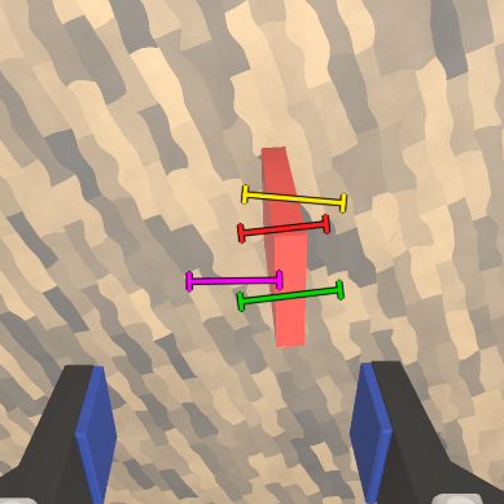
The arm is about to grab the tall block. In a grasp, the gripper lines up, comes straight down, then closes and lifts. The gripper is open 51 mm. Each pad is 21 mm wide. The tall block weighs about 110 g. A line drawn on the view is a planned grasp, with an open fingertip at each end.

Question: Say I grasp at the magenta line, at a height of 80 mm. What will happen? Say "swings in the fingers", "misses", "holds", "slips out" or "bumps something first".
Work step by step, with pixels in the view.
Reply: Open fingertips: (189, 281) and (279, 280)
Way in: a finger hits the tall block at (286, 300).
Answer: bumps something first
